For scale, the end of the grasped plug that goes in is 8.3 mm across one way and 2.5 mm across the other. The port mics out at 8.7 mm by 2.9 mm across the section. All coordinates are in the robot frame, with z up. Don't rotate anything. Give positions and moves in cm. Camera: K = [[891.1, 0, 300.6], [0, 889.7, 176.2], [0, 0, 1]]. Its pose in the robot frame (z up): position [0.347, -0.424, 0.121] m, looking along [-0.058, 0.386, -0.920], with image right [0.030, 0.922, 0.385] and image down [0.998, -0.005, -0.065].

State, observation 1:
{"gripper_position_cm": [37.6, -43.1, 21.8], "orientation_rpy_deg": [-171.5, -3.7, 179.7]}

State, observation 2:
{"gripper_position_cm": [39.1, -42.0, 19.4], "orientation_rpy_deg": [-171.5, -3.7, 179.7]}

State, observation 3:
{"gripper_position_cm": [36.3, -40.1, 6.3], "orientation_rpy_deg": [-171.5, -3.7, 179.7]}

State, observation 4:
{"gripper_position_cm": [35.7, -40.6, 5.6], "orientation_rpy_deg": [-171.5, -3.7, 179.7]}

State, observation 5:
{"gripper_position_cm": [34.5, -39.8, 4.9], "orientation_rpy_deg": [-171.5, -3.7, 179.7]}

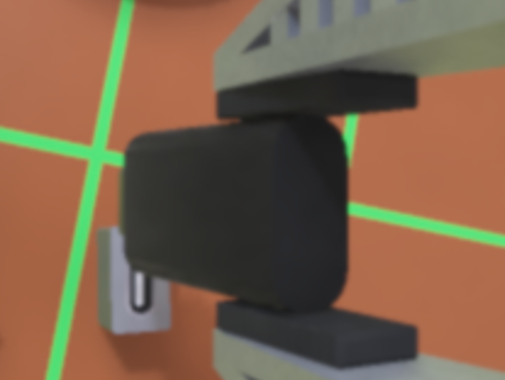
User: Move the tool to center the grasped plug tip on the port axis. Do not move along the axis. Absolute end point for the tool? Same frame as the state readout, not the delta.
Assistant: [35.4, -39.4, 4.9]

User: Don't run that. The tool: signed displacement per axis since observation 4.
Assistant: [-1.2, 0.8, -0.7]

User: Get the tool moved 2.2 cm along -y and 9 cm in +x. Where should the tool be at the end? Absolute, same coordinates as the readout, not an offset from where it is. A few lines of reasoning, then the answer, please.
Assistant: Now at [34.5, -39.8, 4.9]
Move by [9.0, -2.2, 0.0]
x: 34.5 + 9.0 = 43.5
y: -39.8 - 2.2 = -42.0
z: 4.9 + 0.0 = 4.9
Answer: [43.5, -42.0, 4.9]
